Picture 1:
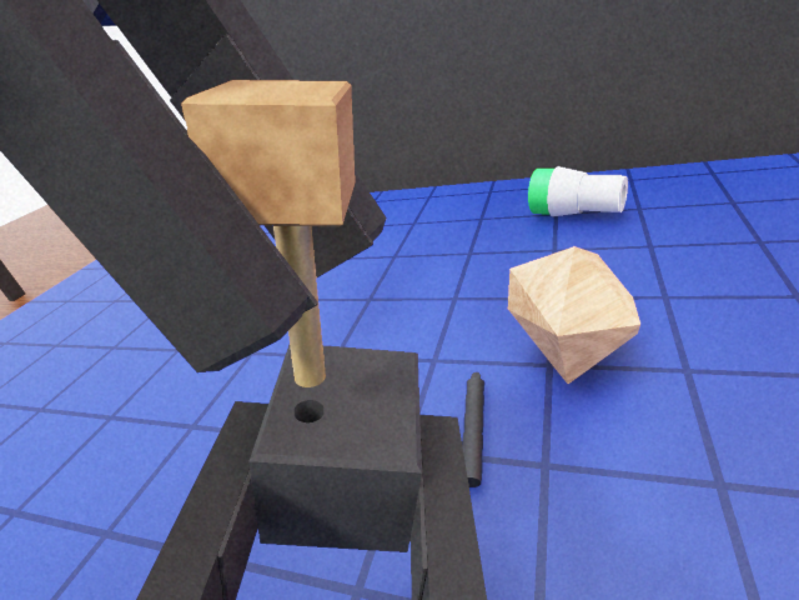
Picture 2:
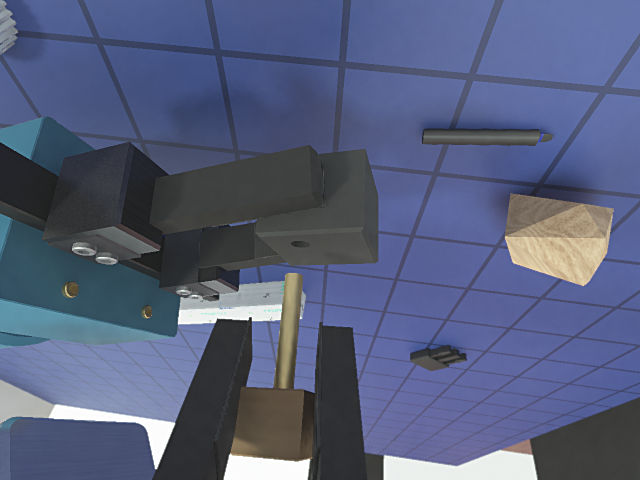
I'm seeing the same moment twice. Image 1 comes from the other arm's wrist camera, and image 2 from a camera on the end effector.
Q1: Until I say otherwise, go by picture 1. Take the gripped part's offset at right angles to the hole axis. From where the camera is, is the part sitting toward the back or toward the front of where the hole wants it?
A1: front
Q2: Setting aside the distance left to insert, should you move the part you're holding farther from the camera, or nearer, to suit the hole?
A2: Farther
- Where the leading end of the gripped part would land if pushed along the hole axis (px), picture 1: (311, 416)
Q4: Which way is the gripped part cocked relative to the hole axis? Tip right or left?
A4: Right
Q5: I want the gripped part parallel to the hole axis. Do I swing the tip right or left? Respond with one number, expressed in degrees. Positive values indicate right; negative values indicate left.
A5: -4
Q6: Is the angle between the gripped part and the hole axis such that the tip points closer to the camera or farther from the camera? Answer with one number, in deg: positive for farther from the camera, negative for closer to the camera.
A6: -2
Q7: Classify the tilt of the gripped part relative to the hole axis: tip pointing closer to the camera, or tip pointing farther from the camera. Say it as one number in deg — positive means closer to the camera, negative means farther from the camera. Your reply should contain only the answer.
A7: 2
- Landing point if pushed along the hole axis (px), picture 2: (297, 245)
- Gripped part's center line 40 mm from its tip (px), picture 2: (279, 432)
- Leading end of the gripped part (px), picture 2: (294, 276)
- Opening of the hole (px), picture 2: (300, 244)
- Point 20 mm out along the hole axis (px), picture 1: (306, 322)
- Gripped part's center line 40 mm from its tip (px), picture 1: (281, 133)
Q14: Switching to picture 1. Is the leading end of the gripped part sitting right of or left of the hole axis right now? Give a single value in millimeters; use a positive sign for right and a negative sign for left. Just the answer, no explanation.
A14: 0
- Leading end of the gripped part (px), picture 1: (310, 376)
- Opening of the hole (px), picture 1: (309, 411)
